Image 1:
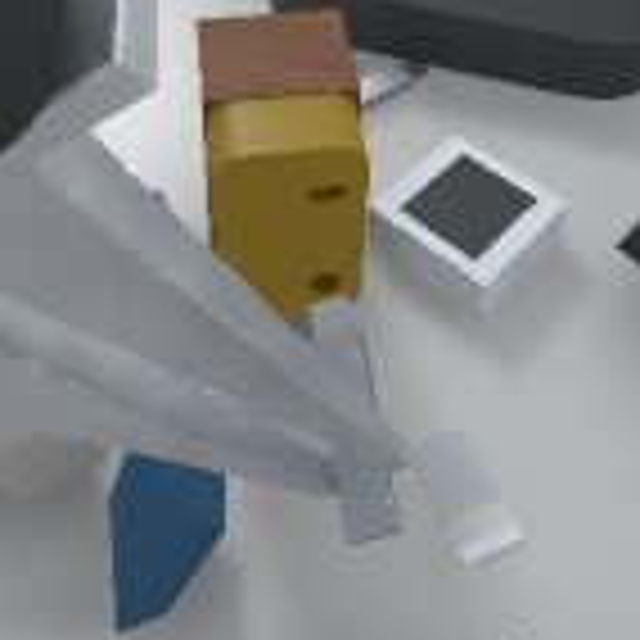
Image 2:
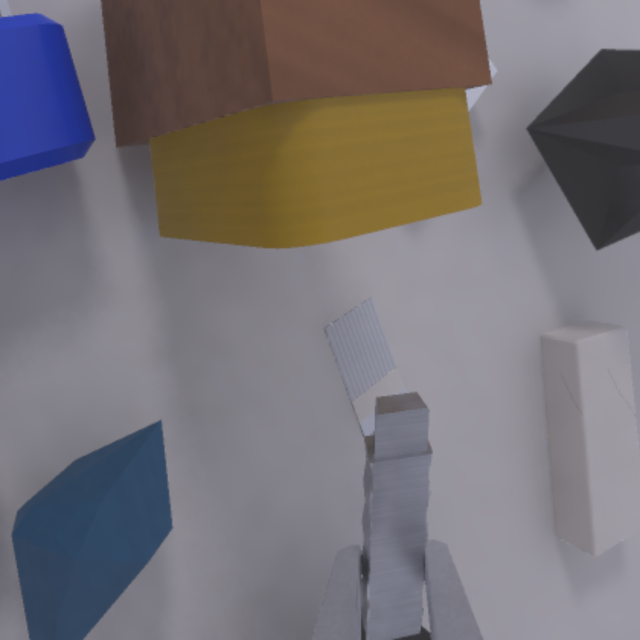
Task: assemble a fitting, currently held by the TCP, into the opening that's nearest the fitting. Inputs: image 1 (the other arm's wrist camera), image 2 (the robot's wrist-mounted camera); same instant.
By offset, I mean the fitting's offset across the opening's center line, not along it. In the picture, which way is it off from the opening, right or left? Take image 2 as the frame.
left
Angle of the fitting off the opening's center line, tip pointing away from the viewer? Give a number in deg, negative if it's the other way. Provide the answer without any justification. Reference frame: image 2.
-18
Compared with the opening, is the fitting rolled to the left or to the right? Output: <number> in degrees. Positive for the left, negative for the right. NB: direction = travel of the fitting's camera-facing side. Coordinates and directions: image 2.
+25
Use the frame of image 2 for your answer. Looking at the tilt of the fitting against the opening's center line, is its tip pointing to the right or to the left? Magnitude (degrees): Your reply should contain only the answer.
right, 9 degrees
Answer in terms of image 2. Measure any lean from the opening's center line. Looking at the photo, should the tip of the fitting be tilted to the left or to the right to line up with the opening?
To the left.
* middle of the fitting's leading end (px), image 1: [331, 301]
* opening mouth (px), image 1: [327, 193]
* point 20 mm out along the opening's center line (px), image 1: [340, 261]
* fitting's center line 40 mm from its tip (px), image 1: [370, 511]
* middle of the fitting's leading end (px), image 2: [399, 402]
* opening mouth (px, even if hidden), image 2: [394, 212]
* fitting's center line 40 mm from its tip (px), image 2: [391, 602]
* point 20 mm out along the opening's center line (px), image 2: [411, 336]
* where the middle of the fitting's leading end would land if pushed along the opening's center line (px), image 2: [374, 215]
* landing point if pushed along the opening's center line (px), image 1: [312, 197]
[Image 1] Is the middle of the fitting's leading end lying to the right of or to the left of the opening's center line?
left
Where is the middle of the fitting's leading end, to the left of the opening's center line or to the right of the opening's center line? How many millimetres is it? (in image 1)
left, 3.6 mm
